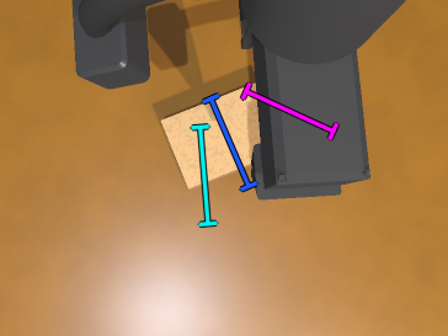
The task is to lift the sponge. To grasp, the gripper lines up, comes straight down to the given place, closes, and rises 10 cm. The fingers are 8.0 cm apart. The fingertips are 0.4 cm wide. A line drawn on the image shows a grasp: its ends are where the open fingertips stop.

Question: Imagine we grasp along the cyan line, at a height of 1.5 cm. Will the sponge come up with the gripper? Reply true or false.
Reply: false
